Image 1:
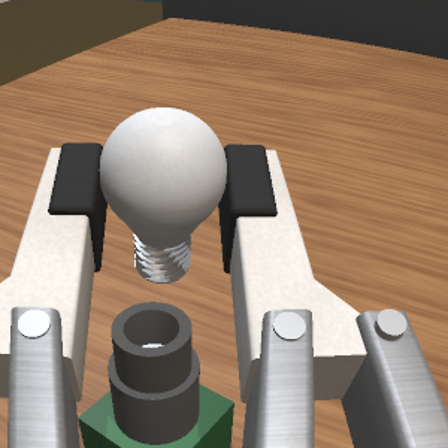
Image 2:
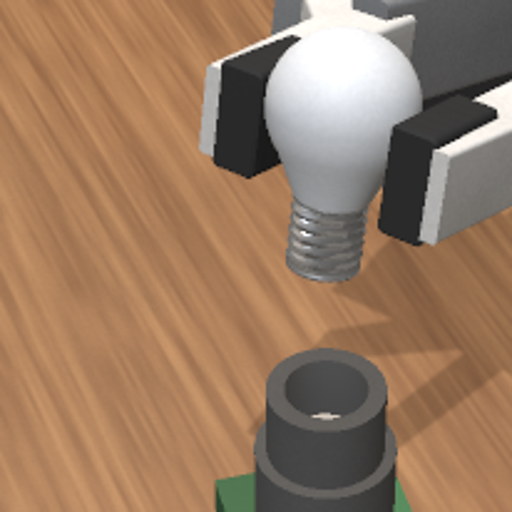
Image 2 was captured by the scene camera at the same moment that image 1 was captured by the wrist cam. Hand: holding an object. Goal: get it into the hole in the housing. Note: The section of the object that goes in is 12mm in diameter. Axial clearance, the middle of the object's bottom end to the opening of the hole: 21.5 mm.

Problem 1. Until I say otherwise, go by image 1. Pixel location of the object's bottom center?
(162, 263)
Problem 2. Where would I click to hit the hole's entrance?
(151, 327)
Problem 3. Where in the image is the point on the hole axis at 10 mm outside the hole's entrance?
(149, 295)
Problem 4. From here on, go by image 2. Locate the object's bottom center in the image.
(322, 266)
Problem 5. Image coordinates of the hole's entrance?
(326, 389)
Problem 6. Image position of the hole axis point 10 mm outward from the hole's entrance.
(327, 342)
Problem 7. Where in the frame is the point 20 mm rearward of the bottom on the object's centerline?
(338, 145)
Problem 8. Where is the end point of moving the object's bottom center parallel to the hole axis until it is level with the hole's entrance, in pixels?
(321, 369)
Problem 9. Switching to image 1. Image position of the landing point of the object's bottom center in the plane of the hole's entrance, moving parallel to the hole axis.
(165, 336)
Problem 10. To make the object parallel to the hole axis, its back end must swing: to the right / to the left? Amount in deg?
Left, 1 degree
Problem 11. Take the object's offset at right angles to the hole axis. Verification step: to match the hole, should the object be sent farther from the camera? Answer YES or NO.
YES
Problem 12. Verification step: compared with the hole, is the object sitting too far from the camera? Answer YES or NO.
NO
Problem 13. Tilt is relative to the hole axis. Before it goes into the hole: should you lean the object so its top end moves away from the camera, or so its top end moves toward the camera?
away
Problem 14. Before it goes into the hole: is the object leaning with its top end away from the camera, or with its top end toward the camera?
toward
